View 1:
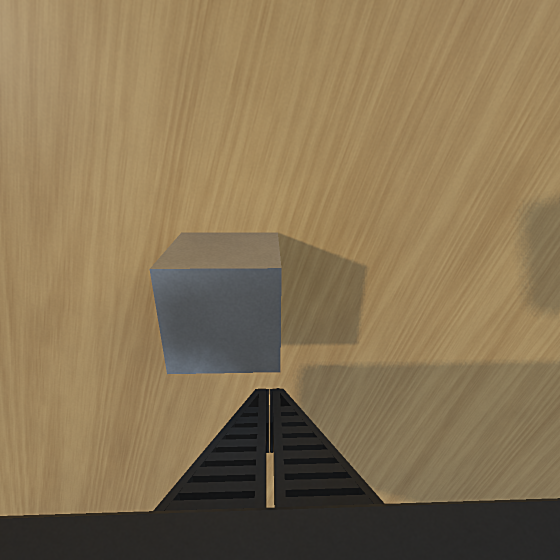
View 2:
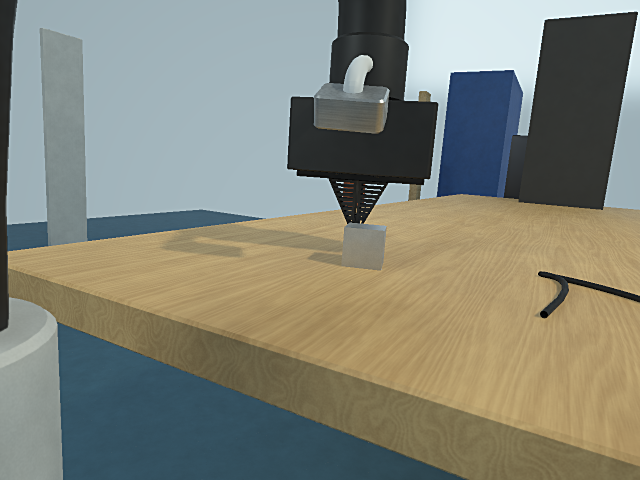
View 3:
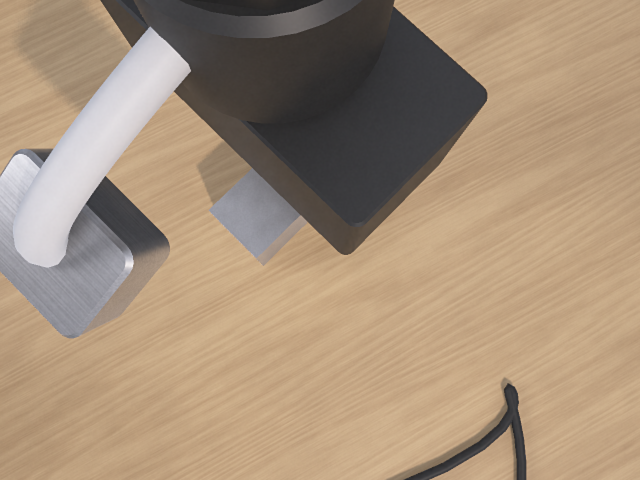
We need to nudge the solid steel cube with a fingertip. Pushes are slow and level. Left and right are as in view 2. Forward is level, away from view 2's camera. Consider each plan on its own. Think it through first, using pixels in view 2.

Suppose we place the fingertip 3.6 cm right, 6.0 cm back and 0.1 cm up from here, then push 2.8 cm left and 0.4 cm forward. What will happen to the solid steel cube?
Center of mass: (364, 245)
Path: (404, 240) to (370, 237)
Looking along the push, its line passes 1.7 cm left of the center of mass.
Pushing on the left turns it clockwise.
Answer: It slides, and turns clockwise by about 30° (seen from above).

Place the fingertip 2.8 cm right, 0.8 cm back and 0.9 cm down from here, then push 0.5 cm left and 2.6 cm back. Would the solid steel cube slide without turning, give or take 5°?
Center of mass: (364, 245)
Path: (384, 241) to (382, 246)
Looking along the push, its line passes 1.5 cm left of the center of mass.
Pushing on the left turns it clockwise.
Answer: No
